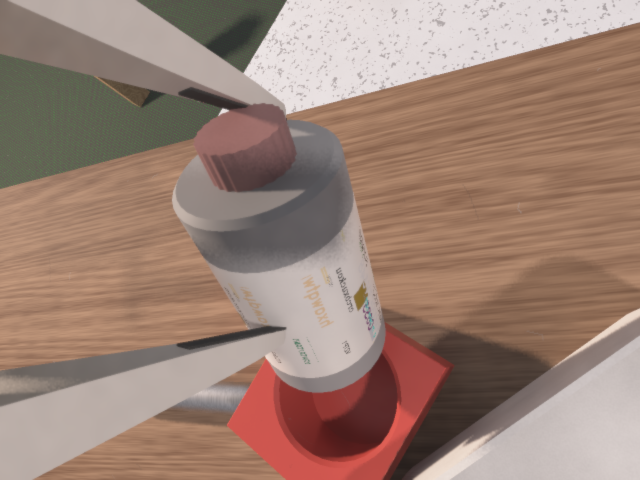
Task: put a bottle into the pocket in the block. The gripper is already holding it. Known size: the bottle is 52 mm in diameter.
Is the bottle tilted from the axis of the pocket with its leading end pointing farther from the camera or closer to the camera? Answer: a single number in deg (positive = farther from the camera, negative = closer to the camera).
7
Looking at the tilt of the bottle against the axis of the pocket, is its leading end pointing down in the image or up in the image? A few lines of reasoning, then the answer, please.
Leading end at (326,337)
50 mm back along its center line: (293,260)
If it were straight, that would be at (273,331)
The difference has a component of 72.1 px up in the image
At about 2.91 px/mm, that's 72.1 / 2.91 = 24.8 mm
Its tail end leans asin(24.8 / 50) = 30° that way, so its leading end points down in the image
Answer: Down
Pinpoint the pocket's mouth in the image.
(333,393)
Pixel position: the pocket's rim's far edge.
(277,395)
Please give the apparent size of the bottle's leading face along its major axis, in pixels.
111
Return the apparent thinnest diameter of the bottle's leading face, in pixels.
92
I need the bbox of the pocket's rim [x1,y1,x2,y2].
[277, 329, 396, 462]
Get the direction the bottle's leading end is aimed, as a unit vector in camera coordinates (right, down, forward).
[0.24, 0.70, 0.67]
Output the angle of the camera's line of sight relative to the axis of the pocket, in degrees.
20
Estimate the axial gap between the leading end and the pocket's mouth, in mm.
14.1
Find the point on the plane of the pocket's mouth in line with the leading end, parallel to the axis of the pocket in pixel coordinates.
(336,338)
